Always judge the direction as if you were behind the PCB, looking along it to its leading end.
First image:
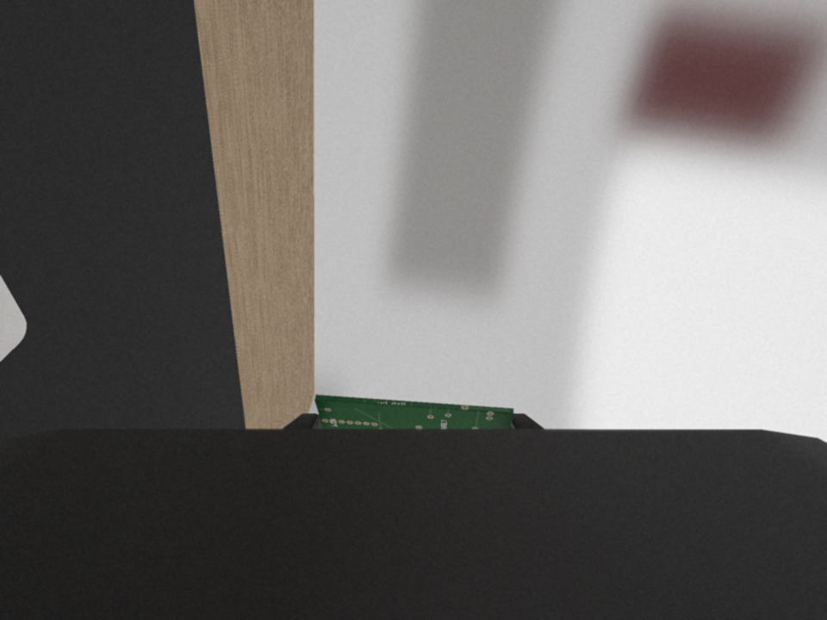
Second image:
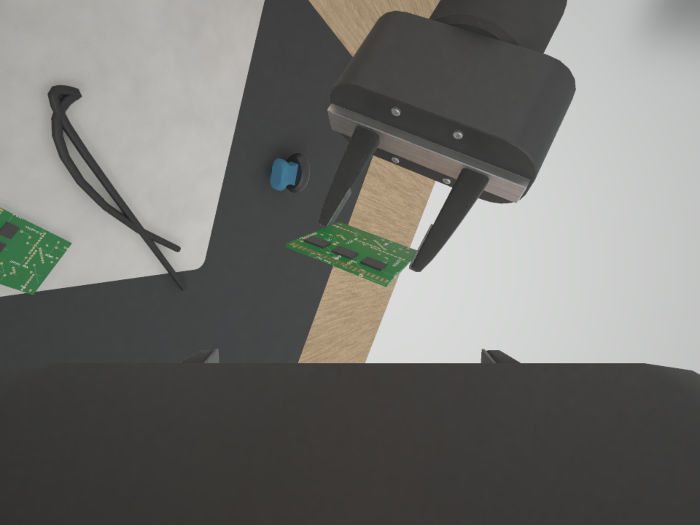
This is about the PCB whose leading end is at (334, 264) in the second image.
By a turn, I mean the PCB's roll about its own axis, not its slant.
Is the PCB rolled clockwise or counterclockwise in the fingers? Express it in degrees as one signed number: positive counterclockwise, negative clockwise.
-5
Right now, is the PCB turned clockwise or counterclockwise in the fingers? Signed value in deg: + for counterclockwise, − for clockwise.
-5
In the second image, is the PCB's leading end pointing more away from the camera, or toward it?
toward
